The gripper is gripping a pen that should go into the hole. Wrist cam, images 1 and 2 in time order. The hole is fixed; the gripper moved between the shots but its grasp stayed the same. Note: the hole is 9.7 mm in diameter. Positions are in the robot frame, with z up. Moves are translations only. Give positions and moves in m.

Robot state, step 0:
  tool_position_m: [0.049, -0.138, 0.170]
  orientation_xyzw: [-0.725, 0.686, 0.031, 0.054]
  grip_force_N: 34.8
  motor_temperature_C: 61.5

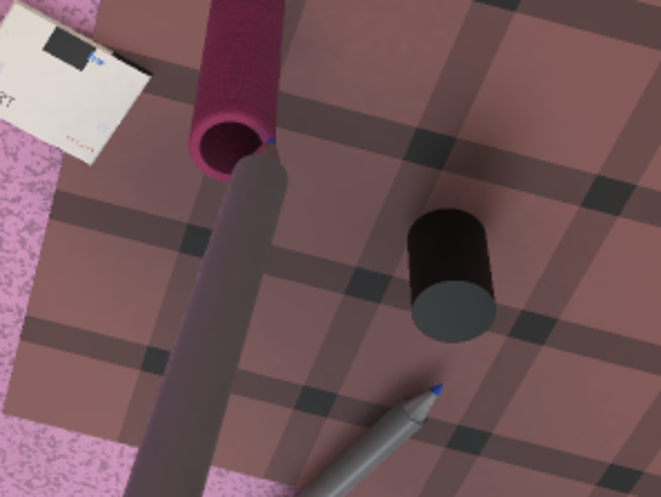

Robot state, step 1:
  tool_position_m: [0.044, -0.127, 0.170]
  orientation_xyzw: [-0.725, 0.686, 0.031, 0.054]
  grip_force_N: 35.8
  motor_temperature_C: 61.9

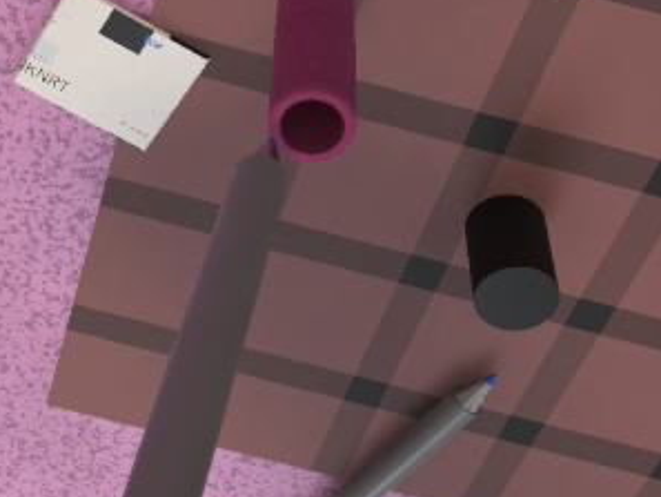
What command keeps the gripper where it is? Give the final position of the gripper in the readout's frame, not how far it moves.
[0.044, -0.127, 0.170]

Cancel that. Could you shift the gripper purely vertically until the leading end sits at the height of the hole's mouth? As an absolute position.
[0.044, -0.127, 0.166]
